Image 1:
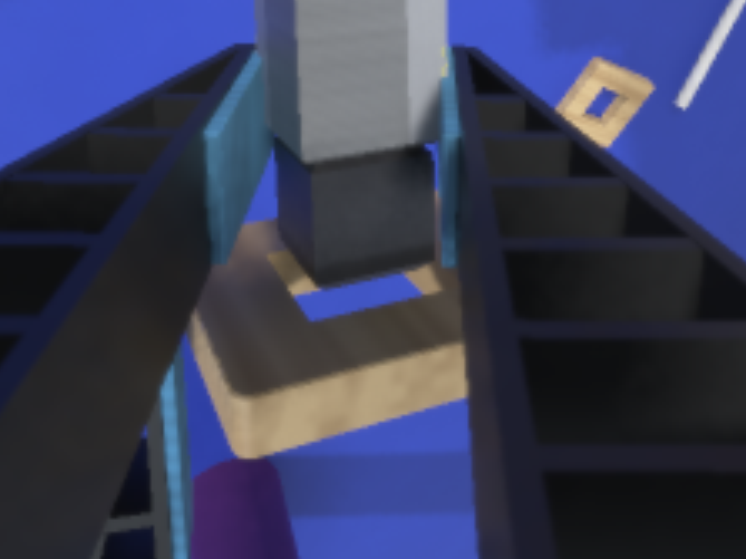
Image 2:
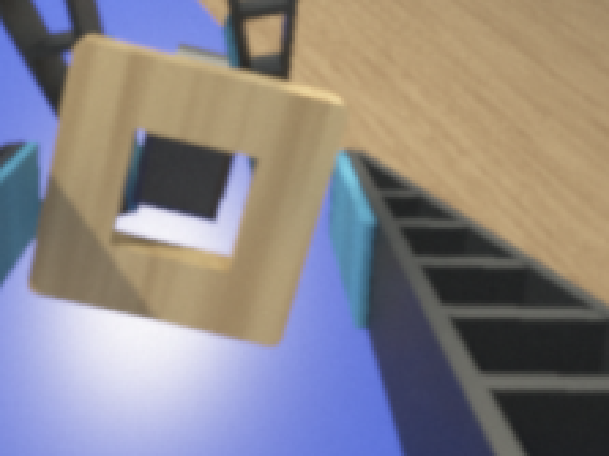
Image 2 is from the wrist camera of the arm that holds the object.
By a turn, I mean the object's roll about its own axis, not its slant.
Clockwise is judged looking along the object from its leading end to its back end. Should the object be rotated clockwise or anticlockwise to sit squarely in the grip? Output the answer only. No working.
clockwise
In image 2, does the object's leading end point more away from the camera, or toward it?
away
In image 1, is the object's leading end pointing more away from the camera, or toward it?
toward
